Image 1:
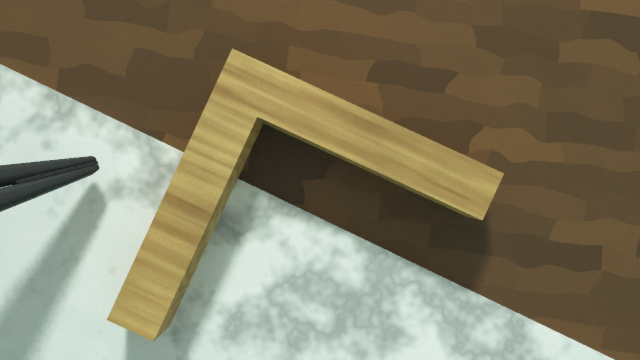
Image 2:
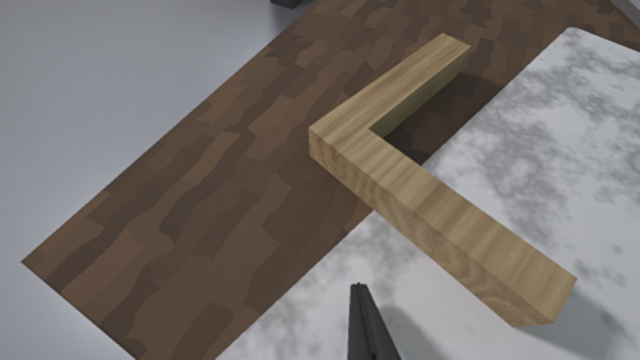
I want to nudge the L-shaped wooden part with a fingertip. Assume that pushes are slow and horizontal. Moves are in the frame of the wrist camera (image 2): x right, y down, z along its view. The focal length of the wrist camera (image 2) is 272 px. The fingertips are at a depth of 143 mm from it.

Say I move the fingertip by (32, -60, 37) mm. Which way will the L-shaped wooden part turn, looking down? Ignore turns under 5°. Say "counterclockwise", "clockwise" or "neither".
neither

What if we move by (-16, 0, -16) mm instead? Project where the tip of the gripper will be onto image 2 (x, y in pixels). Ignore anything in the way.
(328, 305)

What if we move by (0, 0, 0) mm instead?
(357, 291)
